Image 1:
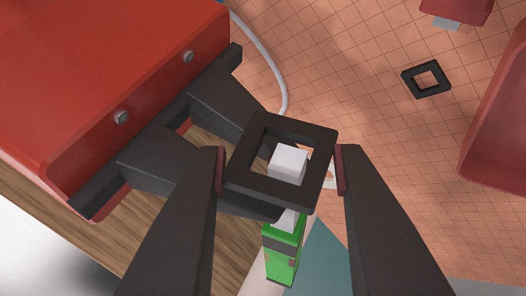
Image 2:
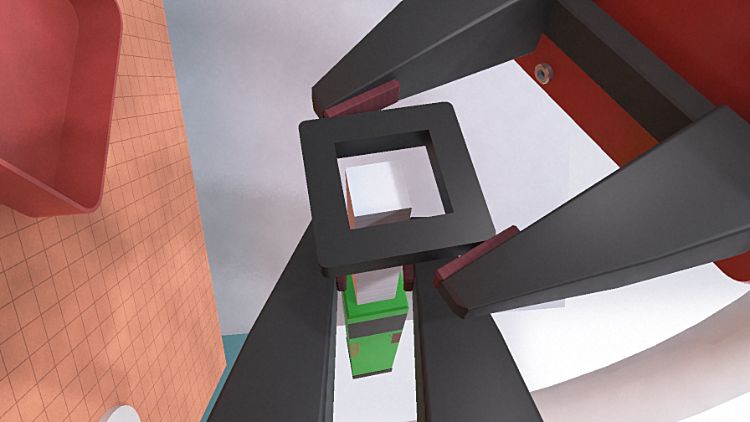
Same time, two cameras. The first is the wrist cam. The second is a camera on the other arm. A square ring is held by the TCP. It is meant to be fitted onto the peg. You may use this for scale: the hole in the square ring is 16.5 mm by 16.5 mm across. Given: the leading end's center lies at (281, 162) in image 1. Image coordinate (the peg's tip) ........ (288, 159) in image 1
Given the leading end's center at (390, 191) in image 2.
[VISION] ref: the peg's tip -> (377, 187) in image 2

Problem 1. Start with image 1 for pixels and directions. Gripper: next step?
It's lined up and straight, so push it straight on.
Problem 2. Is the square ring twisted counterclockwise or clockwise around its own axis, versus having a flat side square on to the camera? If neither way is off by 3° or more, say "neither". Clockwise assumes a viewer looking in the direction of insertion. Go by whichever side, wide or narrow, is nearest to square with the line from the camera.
clockwise
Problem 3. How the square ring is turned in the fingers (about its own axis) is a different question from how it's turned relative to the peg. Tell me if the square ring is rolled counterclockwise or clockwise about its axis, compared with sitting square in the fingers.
clockwise
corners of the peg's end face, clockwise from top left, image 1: (278, 142), (308, 151), (298, 177), (267, 167)
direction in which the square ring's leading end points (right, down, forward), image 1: [0.05, 0.56, 0.83]
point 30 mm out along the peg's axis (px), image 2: (384, 55)
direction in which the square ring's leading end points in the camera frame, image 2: [-0.03, 0.47, 0.88]
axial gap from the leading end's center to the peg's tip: 0.3 mm
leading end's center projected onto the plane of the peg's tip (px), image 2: (390, 192)
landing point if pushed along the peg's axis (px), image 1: (281, 163)
